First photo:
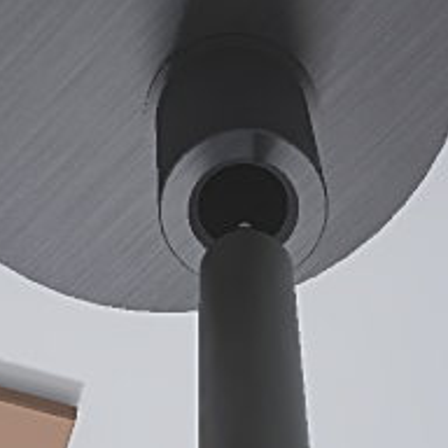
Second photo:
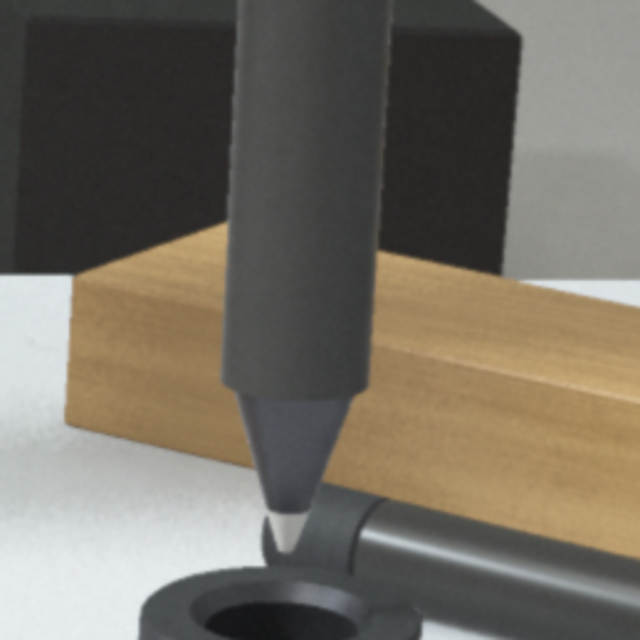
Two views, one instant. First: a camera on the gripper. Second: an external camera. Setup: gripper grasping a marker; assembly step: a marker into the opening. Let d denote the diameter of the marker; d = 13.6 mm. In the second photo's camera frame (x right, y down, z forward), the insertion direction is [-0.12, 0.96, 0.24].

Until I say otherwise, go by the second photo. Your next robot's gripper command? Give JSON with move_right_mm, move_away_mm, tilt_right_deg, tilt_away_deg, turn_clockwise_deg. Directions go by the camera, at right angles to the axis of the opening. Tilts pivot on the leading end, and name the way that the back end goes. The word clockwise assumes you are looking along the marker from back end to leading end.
{"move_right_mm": 0.1, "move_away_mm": -0.1, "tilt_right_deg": 1, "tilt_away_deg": -2, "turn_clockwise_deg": 0}
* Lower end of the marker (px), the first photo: (244,227)
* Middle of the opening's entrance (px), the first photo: (243,210)
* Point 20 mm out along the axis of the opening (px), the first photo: (250,264)
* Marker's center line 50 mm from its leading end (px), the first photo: (251,383)
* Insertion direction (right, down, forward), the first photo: [-0.04, -0.52, 0.85]
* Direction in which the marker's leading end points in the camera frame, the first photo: [-0.01, -0.52, 0.85]
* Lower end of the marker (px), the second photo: (286,550)
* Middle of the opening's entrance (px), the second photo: (282,613)
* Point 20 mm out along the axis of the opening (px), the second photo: (297,412)
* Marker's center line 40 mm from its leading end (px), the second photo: (308,134)
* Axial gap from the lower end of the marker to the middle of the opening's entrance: 6.3 mm
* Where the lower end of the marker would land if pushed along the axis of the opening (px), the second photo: (281,612)
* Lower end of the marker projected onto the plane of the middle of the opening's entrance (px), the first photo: (242,210)
